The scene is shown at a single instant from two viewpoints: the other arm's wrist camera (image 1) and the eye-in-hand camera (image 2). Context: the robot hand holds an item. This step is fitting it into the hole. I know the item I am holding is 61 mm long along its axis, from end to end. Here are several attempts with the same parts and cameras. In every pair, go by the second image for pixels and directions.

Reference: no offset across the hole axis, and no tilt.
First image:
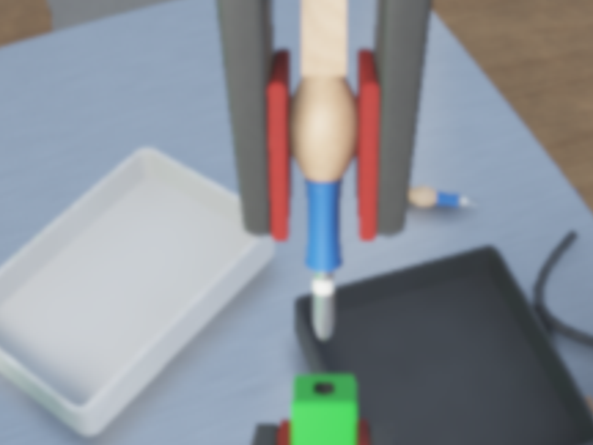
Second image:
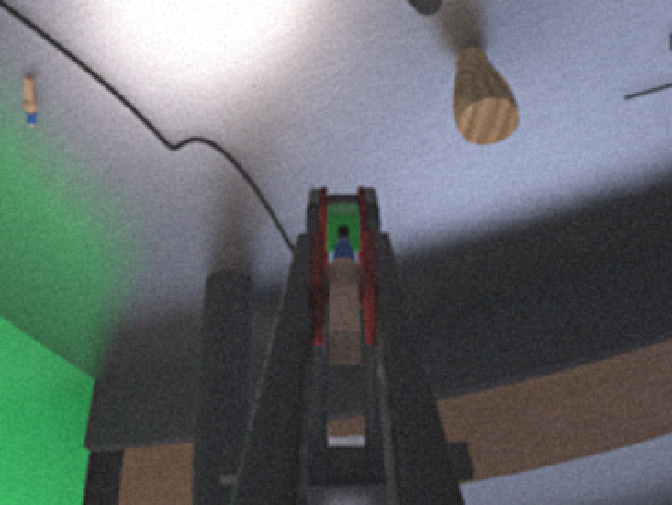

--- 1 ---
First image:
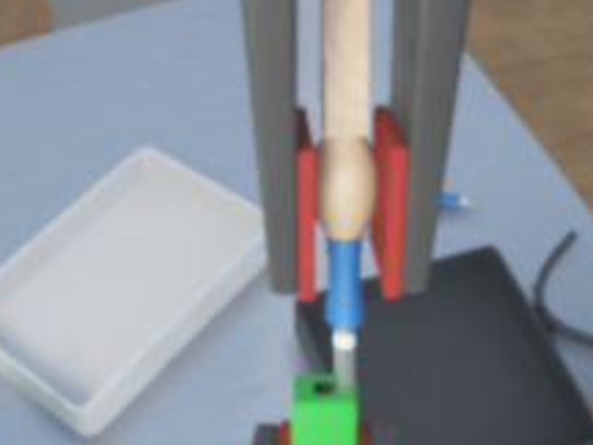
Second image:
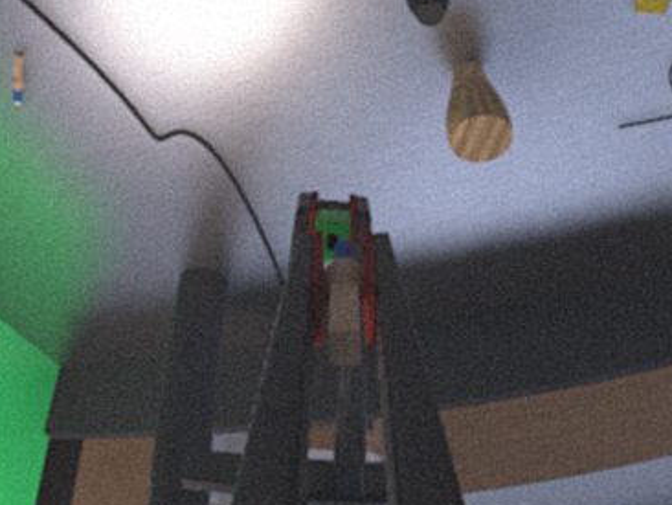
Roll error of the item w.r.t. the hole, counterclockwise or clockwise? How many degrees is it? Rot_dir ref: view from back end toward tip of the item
5° counterclockwise
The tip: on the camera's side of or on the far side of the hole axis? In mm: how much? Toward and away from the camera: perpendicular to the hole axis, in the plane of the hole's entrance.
0.3 mm to the far side
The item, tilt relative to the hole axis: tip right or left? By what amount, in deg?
1° right
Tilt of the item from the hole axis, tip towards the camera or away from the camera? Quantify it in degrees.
1° towards
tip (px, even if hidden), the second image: (343, 242)
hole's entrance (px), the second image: (332, 241)

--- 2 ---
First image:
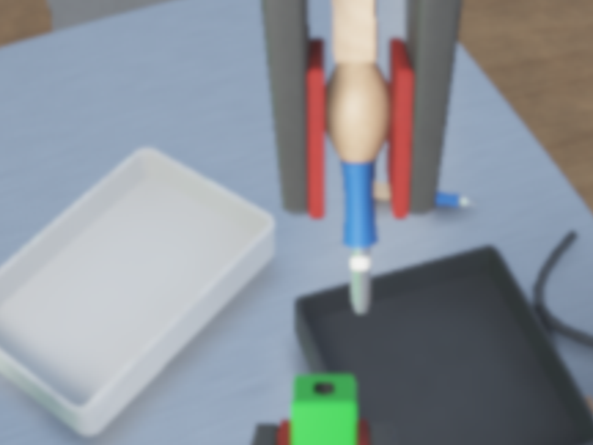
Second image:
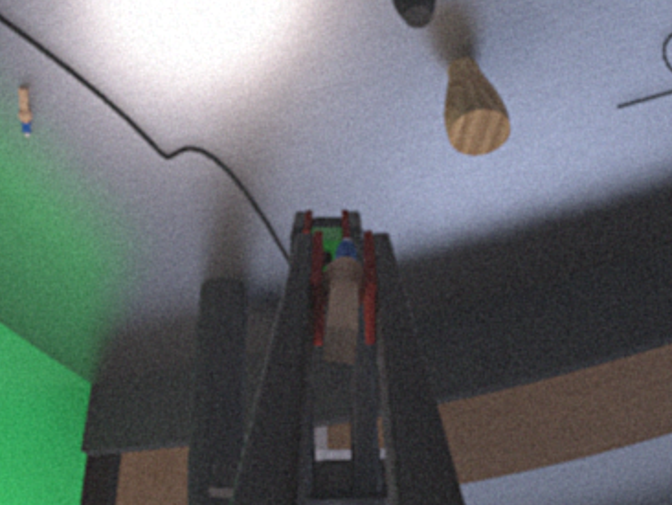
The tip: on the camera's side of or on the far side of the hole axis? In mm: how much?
7.8 mm to the camera's side
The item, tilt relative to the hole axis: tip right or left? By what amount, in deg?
2° right
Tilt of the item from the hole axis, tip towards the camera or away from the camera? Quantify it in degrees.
1° away
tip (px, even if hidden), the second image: (346, 243)
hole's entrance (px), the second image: (326, 258)

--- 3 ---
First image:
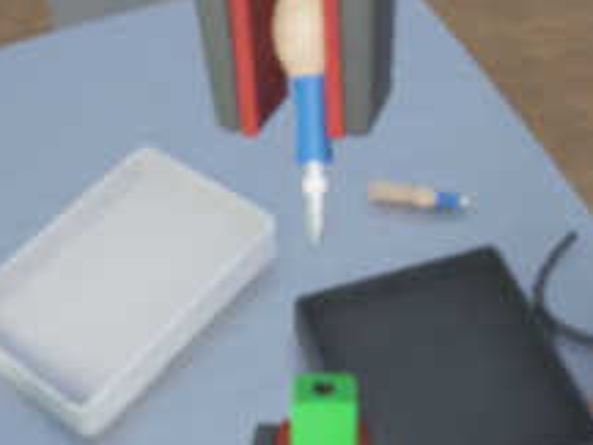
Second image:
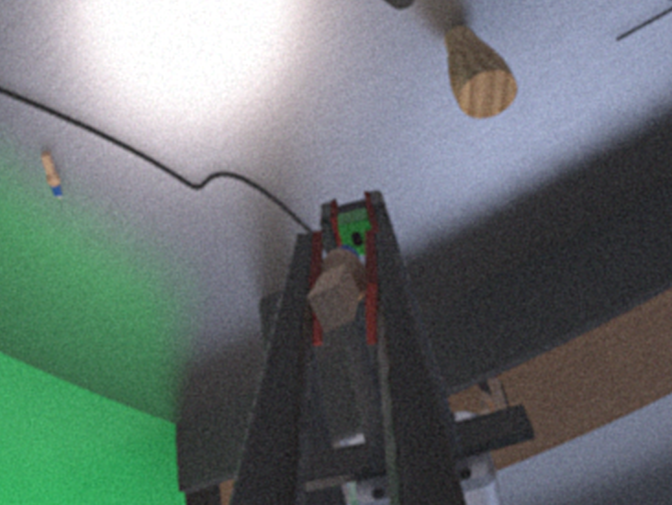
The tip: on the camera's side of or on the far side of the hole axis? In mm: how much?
2.8 mm to the camera's side
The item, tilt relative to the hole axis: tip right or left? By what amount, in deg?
4° right
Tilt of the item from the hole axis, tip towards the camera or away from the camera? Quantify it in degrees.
11° away
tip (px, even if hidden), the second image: (353, 254)
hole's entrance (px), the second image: (357, 239)

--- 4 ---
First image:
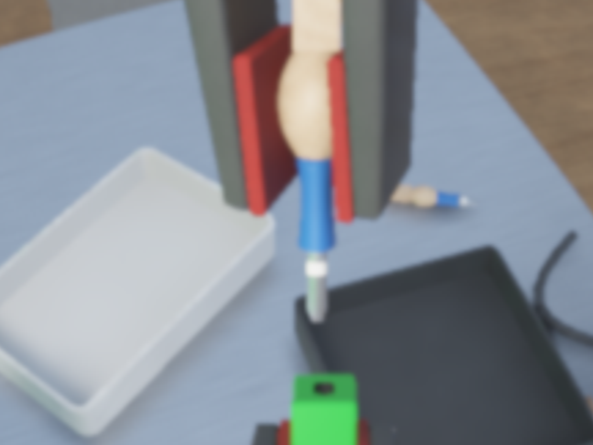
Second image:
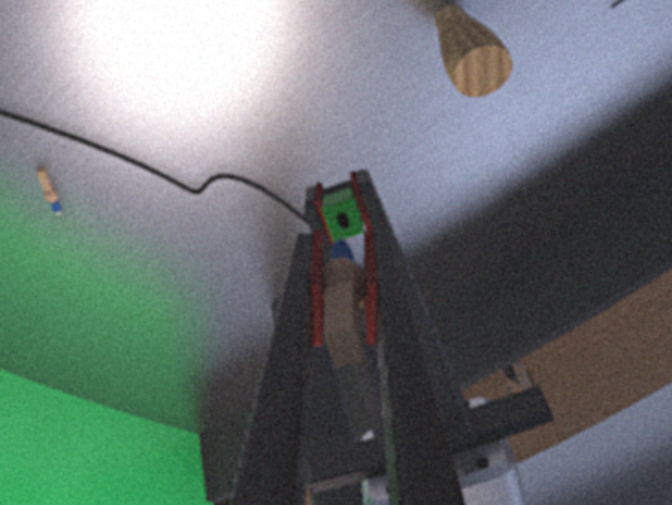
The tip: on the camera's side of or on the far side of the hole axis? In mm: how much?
2.8 mm to the far side
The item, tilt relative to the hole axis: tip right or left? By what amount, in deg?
0°
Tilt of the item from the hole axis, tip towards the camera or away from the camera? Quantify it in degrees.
0°
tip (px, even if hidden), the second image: (343, 242)
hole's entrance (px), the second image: (343, 220)
